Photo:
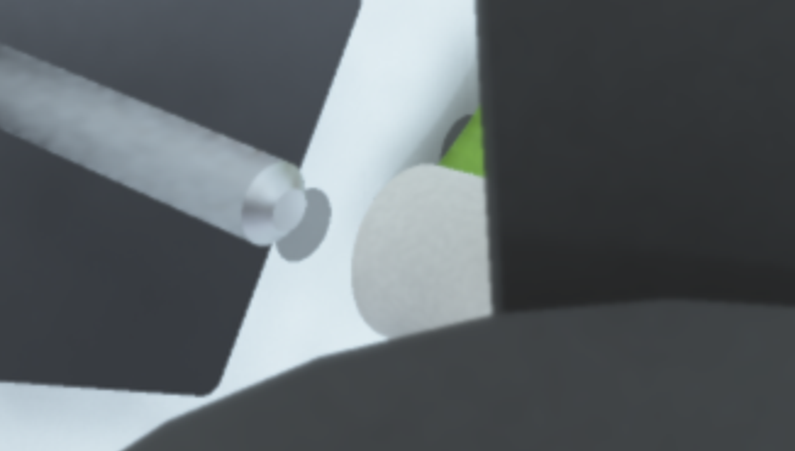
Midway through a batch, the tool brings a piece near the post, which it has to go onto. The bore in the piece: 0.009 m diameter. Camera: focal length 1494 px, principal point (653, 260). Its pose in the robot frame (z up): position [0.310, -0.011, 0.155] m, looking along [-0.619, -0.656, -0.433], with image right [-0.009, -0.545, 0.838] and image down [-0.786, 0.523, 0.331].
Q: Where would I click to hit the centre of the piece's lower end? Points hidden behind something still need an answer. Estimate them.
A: (412, 251)

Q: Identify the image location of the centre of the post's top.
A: (289, 210)

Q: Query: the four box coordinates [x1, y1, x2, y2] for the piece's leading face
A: [348, 164, 471, 338]

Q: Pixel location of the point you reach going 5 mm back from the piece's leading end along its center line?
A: (454, 264)

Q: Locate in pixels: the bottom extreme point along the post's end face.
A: (279, 231)

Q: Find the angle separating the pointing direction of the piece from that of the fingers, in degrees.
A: 54.2°

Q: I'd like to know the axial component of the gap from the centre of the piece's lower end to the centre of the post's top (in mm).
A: 14.0 mm

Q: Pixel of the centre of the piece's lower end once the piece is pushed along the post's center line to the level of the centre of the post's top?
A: (300, 203)

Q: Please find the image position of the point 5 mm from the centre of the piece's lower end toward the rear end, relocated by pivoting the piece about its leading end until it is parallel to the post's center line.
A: (455, 269)

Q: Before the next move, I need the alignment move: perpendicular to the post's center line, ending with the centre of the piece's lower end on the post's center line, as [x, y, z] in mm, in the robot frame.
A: [0.1, 1.5, 0.0]

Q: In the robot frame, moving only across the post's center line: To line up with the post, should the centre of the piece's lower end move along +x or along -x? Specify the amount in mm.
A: +x, 0.1 mm

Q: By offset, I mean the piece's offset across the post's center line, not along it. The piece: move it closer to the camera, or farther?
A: Closer

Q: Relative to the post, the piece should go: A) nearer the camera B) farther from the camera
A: A

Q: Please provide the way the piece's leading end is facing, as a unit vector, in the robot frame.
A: [-0.13, 0.00, -0.99]

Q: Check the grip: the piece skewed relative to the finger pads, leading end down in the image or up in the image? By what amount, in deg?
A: Down, 3.1°

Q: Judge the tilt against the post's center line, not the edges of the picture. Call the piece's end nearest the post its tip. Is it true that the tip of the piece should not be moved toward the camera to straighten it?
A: No

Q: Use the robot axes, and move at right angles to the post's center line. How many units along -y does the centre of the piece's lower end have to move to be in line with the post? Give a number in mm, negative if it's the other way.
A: -1.5

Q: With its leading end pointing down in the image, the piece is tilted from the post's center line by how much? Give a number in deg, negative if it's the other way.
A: 4.8

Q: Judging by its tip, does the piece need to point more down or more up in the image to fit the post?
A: up
